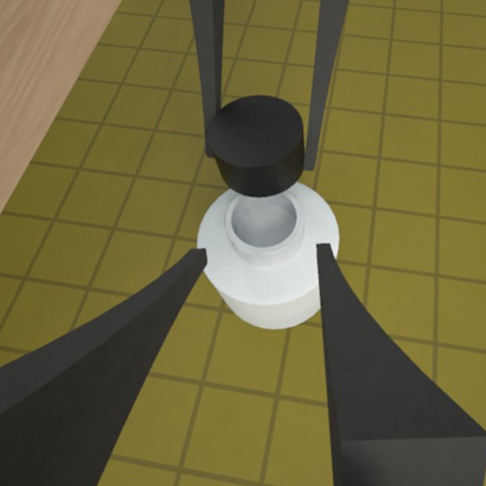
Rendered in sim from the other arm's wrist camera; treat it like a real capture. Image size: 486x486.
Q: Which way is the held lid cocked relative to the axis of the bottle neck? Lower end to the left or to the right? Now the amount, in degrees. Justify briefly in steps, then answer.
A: Lower end at (262, 162)
20 mm back along its center line: (257, 137)
If it were straight, that would be at (258, 138)
The difference has a component of 0.8 px to the left
At about 1.92 px/mm, that's 0.8 / 1.92 = 0.4 mm
Its rear end leans asin(0.4 / 20) = 1° that way, so its lower end points to the right
Answer: right, 1 deg
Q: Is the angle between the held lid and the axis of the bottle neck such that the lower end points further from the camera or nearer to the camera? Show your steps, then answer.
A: If it were straight, the held lid would be seen about 38° from end-on
It's seen about 41° from end-on
Its rear end leans 41 - 38 = 3° further from the camera, so its lower end points nearer to the camera
Answer: nearer
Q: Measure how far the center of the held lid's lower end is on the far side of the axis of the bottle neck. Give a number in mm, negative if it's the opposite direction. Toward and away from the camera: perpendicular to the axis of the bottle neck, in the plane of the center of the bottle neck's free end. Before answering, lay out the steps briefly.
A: Lower end at (262, 162), bottle neck at (264, 217)
Gap along the axis ≈ 2.6 mm
Pushed straight on, it lands at (262, 165)
Its miss has a component of 51.8 px further from the camera
Scale that way ≈ 1.51 px/mm
Offset = 51.8 / 1.51 = 34.3 mm
Answer: +34.3
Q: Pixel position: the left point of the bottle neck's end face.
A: (225, 225)
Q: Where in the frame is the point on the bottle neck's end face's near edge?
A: (270, 252)
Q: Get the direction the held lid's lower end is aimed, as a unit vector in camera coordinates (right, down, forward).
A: [0.04, 0.45, 0.89]
